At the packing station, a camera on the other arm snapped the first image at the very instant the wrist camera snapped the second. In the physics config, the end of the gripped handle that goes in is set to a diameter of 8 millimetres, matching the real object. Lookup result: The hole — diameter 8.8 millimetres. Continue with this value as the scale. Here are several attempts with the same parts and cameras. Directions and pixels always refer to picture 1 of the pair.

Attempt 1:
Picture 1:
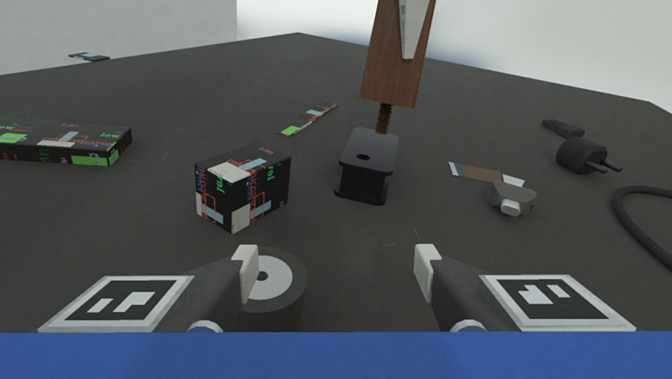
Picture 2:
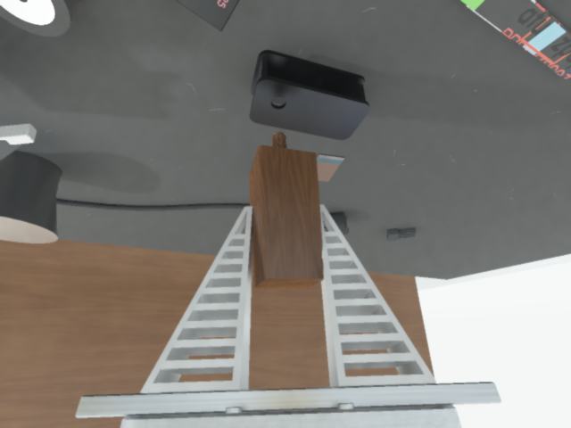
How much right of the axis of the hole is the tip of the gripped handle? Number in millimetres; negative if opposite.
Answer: 7.4

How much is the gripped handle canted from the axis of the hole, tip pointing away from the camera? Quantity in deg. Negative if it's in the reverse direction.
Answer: -3

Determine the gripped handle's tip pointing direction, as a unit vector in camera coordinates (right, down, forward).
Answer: [-0.14, 0.89, 0.44]

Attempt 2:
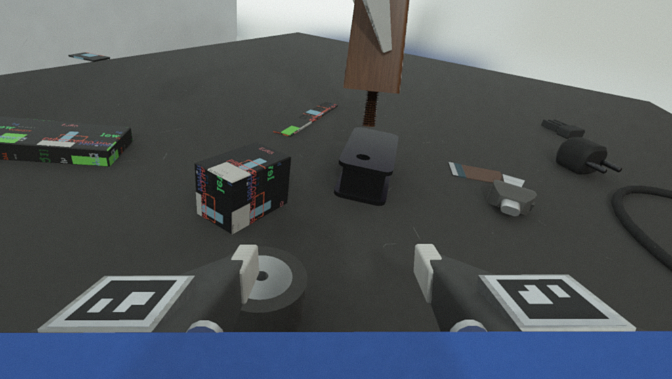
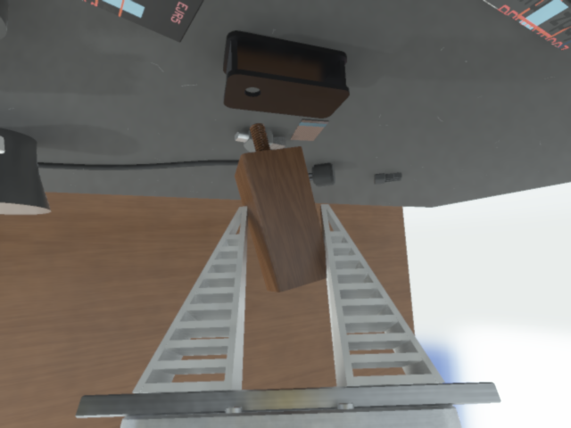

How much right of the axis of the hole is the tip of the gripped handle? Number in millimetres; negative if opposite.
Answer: -0.4

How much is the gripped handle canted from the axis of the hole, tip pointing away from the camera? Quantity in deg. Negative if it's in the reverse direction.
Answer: -12

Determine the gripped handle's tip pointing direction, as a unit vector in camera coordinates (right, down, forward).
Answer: [-0.09, 0.95, 0.30]

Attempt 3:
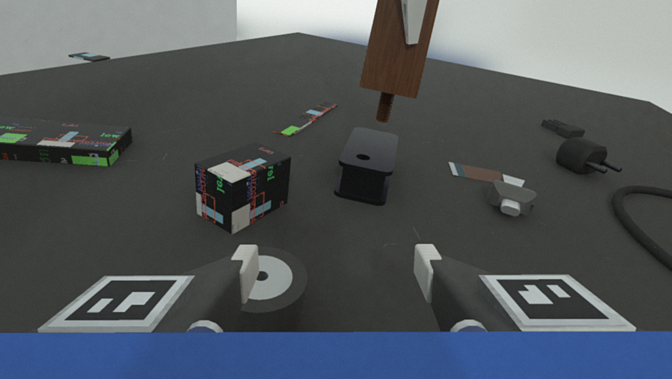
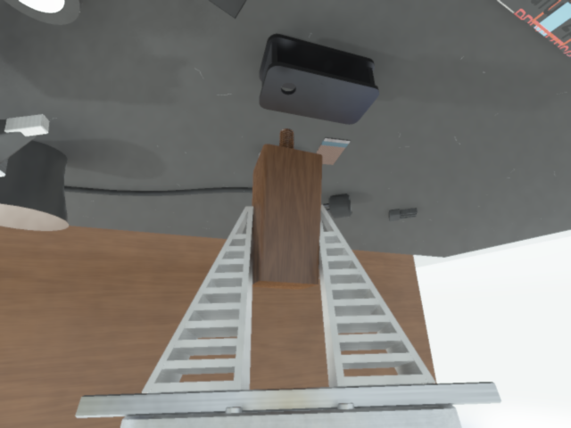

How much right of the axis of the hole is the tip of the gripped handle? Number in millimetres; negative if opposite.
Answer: 6.4

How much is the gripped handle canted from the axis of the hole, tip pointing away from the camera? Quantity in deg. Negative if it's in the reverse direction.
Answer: 3

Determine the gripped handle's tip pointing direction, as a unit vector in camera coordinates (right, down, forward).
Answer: [-0.14, 0.83, 0.53]

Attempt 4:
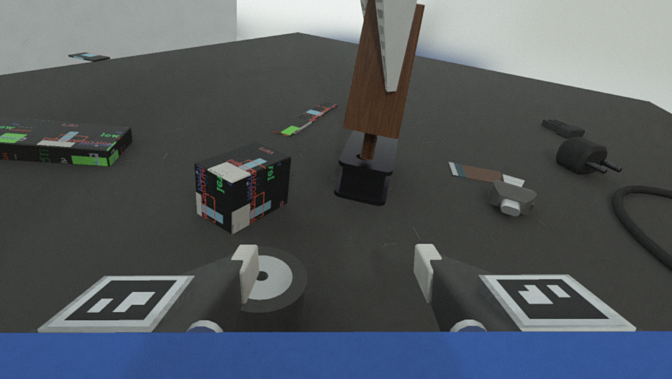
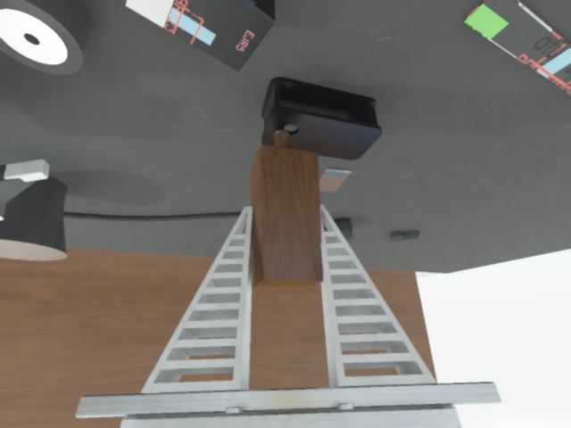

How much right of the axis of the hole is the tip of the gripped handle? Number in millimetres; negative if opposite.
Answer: 2.0

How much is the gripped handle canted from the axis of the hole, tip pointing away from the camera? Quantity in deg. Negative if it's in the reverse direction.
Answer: 0

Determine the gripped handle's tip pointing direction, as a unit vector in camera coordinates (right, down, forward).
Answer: [-0.14, 0.86, 0.49]

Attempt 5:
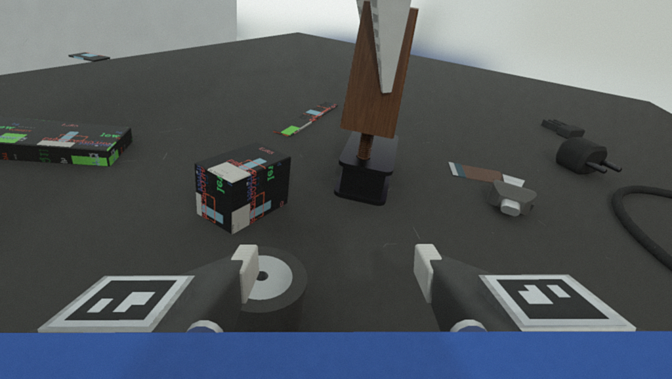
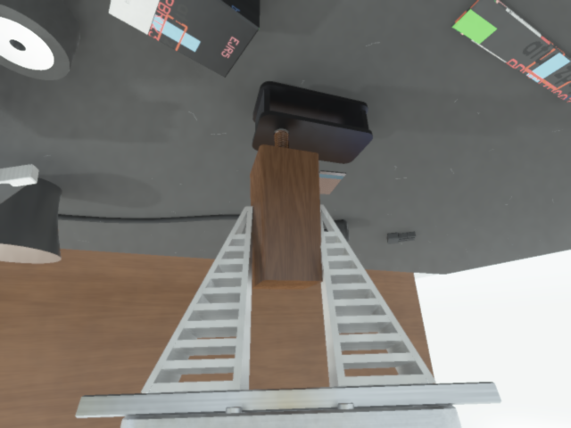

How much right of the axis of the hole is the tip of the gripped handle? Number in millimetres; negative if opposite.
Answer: 0.0

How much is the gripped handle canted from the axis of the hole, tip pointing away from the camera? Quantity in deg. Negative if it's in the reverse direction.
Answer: 0

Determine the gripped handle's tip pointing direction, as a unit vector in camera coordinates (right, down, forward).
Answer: [-0.14, 0.86, 0.49]
